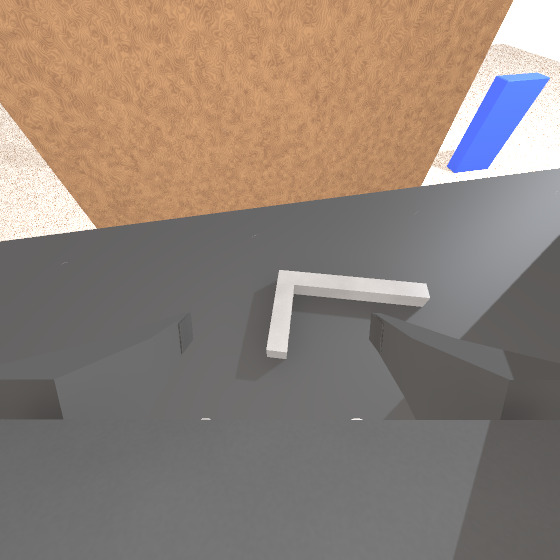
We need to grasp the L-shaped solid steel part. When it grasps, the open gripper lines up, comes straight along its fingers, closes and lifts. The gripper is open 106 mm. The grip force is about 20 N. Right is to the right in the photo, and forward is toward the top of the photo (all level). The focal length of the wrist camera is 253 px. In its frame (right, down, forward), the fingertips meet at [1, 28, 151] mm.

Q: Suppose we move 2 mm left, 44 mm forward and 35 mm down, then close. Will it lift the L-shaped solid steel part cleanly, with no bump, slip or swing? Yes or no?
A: Yes

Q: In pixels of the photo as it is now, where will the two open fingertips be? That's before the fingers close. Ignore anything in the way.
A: [213, 296] and [344, 296]

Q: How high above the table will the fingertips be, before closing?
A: 14 mm

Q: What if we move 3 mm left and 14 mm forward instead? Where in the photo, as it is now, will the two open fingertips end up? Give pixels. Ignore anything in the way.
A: [191, 306] and [359, 305]

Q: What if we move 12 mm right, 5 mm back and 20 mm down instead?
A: [218, 346] and [382, 346]

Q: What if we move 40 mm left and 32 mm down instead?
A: [147, 346] and [299, 346]

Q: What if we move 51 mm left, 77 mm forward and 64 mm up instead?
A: [99, 155] and [283, 154]

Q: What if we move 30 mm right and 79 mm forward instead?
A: [251, 234] and [387, 234]
